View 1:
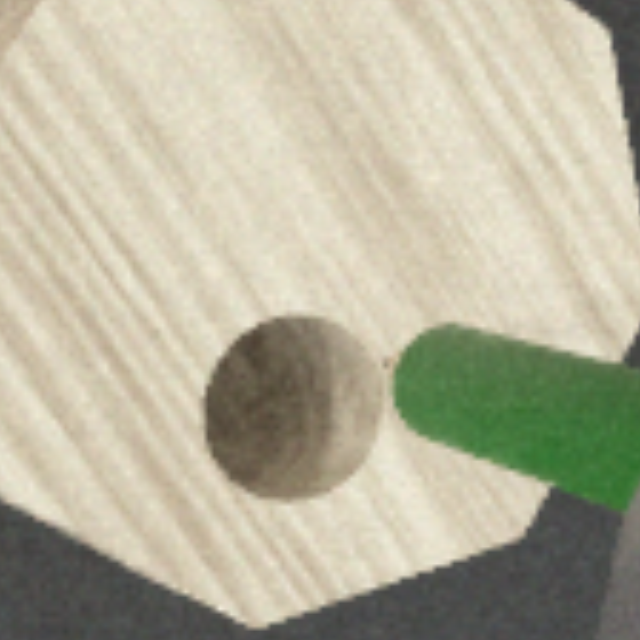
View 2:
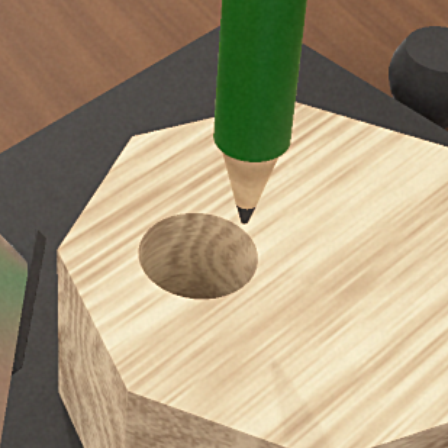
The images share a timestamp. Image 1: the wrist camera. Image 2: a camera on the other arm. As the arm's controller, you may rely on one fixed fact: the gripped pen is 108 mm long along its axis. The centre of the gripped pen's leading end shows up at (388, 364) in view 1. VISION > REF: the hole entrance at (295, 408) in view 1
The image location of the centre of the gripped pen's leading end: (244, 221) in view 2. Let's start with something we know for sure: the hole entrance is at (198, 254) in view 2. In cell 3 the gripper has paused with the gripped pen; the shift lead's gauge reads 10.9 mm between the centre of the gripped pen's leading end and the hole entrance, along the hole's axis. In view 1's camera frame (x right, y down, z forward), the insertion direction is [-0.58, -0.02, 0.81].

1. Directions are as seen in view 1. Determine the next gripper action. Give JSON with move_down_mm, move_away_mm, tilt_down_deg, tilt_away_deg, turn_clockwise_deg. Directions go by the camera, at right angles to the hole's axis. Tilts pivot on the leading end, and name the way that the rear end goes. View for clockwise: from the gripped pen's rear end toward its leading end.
{"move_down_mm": 6.2, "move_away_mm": -3.1, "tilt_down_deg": -2, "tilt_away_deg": 4, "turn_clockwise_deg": 0}
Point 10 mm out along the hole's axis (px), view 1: (337, 419)
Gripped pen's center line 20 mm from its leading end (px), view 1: (470, 389)
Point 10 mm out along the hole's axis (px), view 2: (203, 207)
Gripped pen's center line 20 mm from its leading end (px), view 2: (254, 108)
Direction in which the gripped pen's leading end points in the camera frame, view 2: [-0.03, 0.71, 0.70]
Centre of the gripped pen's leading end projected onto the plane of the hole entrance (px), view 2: (237, 273)
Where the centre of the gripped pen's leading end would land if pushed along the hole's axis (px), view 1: (341, 353)

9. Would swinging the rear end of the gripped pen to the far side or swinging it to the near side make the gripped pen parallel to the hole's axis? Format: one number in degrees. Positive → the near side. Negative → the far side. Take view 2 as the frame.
3

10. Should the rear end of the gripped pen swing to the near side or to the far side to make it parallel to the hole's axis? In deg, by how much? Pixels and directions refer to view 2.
3° to the near side
